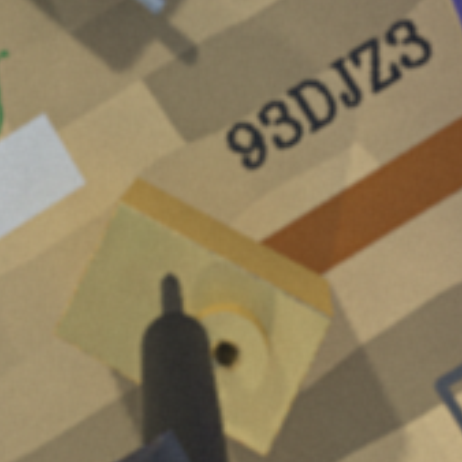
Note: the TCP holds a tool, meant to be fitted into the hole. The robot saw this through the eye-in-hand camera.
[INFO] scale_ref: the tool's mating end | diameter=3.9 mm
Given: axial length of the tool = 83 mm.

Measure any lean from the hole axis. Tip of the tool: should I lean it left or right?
Right.
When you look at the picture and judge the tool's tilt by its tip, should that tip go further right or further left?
The tip should go further right.
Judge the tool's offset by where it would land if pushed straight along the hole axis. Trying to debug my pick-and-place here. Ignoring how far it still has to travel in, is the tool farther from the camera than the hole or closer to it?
Closer
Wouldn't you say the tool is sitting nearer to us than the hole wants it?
Yes
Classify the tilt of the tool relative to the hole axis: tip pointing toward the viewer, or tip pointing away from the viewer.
toward
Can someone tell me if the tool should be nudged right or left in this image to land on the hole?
It should be nudged right.
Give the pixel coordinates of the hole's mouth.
(225, 355)
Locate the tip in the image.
(169, 273)
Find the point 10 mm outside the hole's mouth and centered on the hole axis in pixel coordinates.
(222, 374)
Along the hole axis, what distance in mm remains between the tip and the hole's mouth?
4.8 mm
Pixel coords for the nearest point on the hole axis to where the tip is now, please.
(223, 364)
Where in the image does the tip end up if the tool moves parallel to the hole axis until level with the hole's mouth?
(171, 266)
